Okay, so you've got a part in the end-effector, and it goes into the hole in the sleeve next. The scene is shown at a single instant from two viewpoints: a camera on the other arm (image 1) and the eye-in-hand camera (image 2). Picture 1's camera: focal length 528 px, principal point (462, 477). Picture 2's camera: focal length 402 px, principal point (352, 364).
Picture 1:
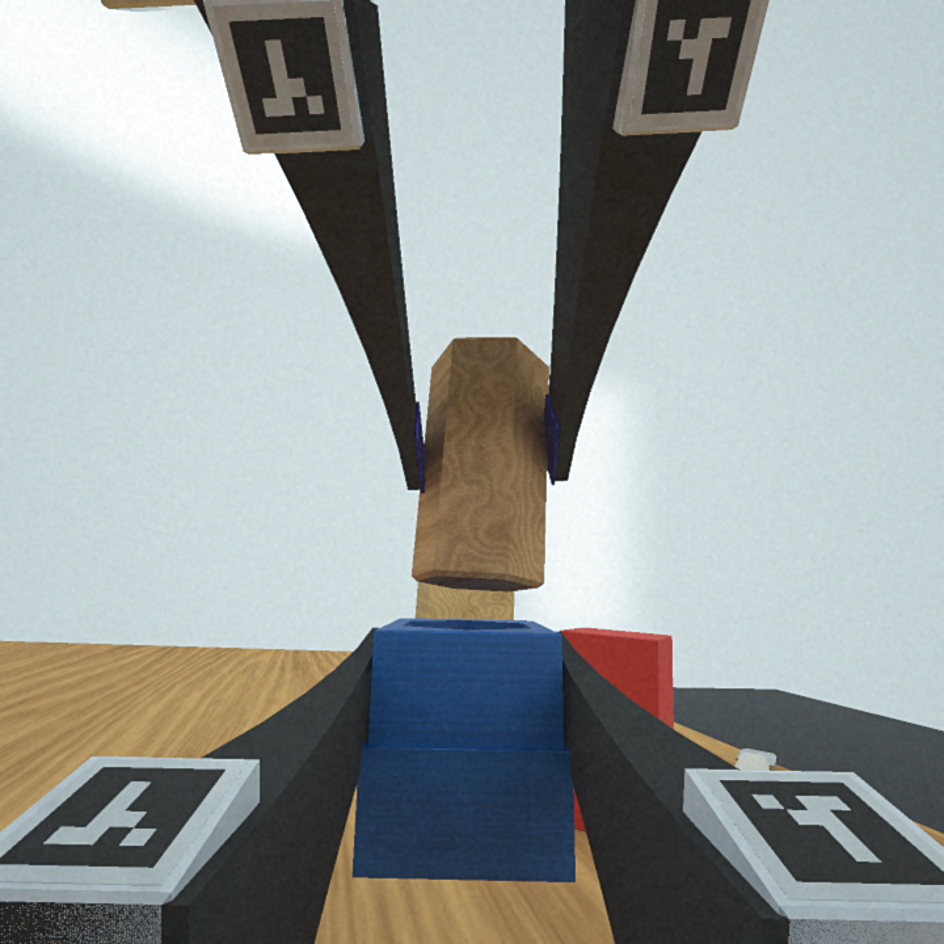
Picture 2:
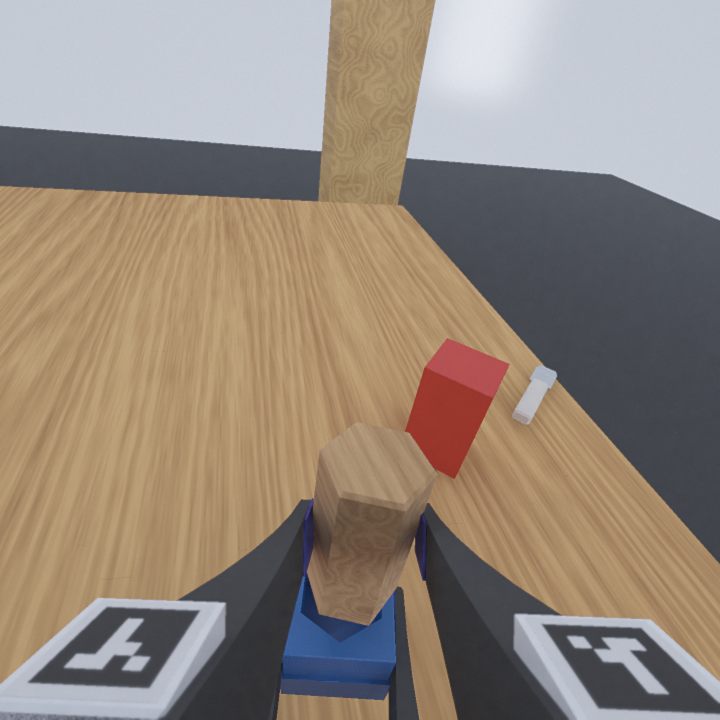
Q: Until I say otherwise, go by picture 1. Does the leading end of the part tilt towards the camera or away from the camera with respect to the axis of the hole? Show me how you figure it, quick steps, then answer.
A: If it were straight, the part would be seen about 90° from end-on
It's seen about 96° from end-on
Its rear end leans 96 - 90 = 6° away from the camera, so its leading end points towards the camera
Answer: Towards
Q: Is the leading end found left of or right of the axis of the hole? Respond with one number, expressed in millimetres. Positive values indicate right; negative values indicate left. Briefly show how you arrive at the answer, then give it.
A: Leading end at (476, 584), hole at (466, 624)
Gap along the axis ≈ 9.6 mm
Pushed straight in, it lands at (475, 624)
Its miss has a component of 8.9 px right
Scale that way ≈ 4.09 px/mm
Offset = 8.9 / 4.09 = 2.2 mm
Answer: 2.2
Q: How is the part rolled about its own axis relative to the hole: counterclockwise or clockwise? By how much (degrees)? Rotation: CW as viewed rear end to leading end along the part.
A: Counterclockwise, 22 deg
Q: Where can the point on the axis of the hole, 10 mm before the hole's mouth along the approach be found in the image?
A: (467, 582)
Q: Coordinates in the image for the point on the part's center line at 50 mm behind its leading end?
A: (487, 402)
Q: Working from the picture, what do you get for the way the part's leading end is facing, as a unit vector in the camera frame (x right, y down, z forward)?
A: [-0.07, 0.95, -0.30]
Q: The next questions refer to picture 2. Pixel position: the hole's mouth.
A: (342, 590)
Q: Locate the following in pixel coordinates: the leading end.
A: (350, 579)
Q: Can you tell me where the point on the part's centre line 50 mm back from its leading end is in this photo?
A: (371, 487)
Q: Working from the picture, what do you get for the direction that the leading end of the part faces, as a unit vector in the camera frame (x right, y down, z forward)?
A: [-0.13, 0.83, 0.55]
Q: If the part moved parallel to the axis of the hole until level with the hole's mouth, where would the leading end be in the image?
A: (348, 590)
